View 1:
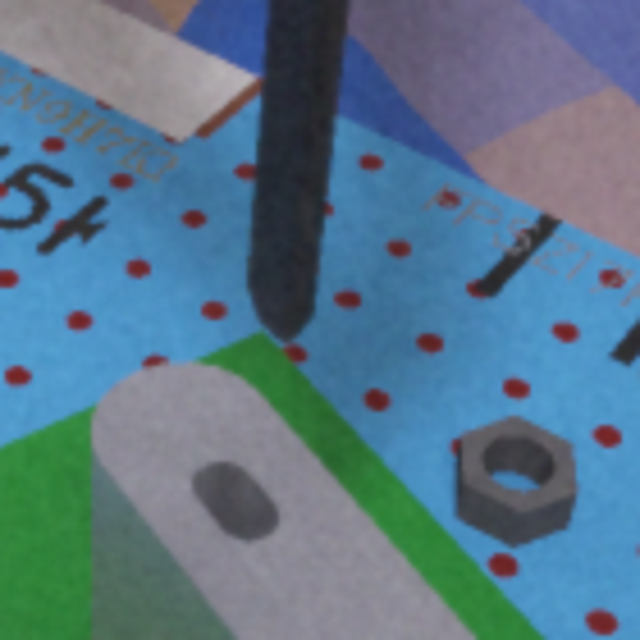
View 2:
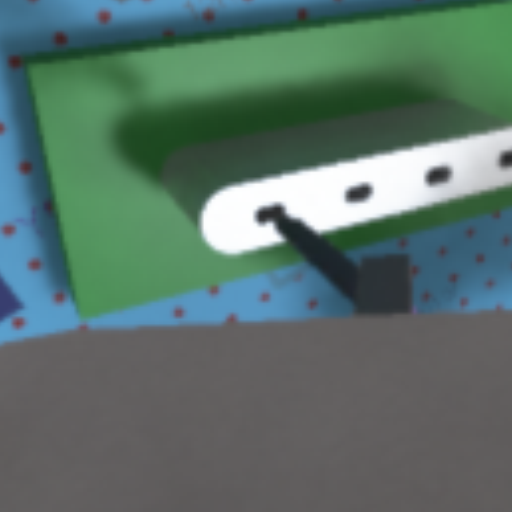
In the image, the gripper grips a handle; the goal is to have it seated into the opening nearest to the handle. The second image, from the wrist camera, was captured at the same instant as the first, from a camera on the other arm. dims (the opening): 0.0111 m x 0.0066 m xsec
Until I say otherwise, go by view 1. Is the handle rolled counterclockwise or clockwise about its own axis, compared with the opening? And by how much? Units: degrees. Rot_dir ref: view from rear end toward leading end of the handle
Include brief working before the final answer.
Across its leading end, its midline runs from (267, 330) to (286, 320)
Matched to the opening, that would run from (267, 329) to (287, 321)
So it's rolled about 1° counterclockwise
=> Counterclockwise, 1°
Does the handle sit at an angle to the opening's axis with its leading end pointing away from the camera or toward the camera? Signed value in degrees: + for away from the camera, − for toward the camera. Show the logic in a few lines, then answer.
If it were straight, the handle would be seen about 44° from end-on
It's seen about 44° from end-on
Its rear end leans 44 - 44 = 0°
=> 0
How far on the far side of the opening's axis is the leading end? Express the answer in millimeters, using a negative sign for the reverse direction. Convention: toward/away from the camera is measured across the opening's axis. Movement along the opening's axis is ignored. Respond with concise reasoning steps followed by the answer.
View 1: leading end at (277, 325), opening at (235, 500)
View 2: leading end at (283, 220), opening at (270, 213)
Let g be the gap along the axis, d the offset away from view 1's camera, and s the offset to the right in view 1
s ≈ 2.6 mm
In view 1 it looks 17.6 mm out along the axis: 0.63 g + 0.78 d - 0.01 s = 17.6
In view 2 it looks 3.7 mm out along the axis: 0.49 g - 0.85 d - 0.21 s = 3.7
Solving: g = 19.9 mm, d = 6.5 mm
=> 6.5
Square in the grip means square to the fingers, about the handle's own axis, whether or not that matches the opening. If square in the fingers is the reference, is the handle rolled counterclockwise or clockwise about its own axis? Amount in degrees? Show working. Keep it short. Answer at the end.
Across its leading end, its midline runs from (267, 330) to (286, 320)
Square in the fingers, that would run from (267, 330) to (286, 320)
So it's rolled about 0°
=> 0°
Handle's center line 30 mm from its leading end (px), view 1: (300, 90)
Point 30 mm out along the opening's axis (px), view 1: (252, 298)
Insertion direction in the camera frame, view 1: [0.02, 0.72, 0.70]
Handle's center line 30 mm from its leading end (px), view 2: (328, 260)
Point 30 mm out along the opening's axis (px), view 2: (311, 250)
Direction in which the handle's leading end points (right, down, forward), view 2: [-0.49, -0.33, 0.81]
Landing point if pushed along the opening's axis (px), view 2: (257, 197)
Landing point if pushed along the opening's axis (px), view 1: (264, 455)
